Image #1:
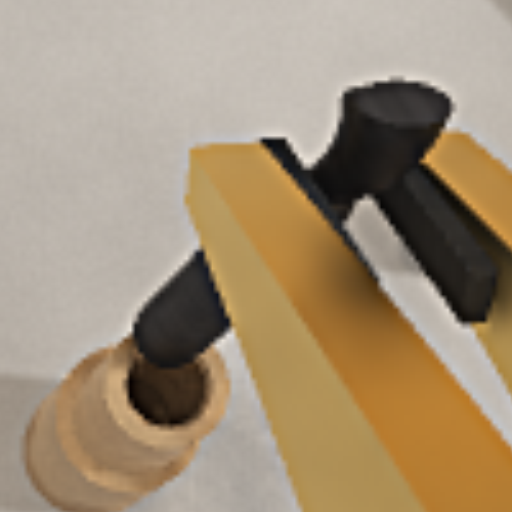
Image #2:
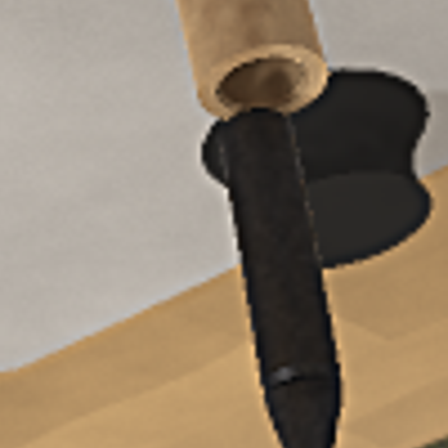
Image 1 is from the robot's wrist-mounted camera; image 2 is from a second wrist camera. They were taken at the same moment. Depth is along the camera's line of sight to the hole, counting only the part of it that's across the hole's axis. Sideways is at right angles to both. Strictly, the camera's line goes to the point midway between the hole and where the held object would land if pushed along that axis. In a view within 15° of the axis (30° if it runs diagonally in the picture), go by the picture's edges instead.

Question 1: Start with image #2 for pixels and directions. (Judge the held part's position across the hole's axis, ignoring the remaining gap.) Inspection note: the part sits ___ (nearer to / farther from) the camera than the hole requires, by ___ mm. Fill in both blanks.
Farther from, 5 mm

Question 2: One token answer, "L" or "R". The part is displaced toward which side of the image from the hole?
L

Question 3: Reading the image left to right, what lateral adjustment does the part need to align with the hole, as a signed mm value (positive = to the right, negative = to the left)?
+2 mm

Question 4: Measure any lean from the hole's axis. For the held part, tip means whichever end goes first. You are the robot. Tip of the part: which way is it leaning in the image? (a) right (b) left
a

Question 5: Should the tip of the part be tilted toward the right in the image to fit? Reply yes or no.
no

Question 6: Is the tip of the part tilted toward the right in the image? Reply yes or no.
yes
